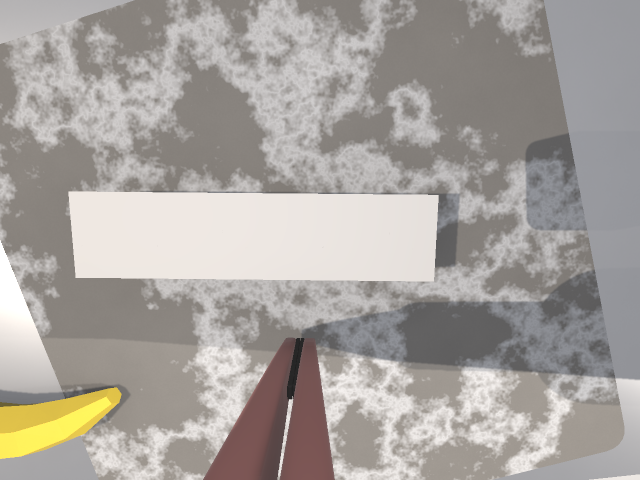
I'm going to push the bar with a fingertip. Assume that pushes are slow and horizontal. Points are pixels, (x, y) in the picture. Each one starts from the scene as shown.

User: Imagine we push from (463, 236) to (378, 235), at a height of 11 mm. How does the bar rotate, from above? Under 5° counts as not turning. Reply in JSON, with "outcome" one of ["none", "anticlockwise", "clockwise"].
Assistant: {"outcome": "none"}

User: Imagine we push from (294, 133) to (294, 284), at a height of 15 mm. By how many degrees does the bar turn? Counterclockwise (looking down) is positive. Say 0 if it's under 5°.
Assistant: -31

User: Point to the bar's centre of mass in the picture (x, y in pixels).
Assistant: (260, 233)
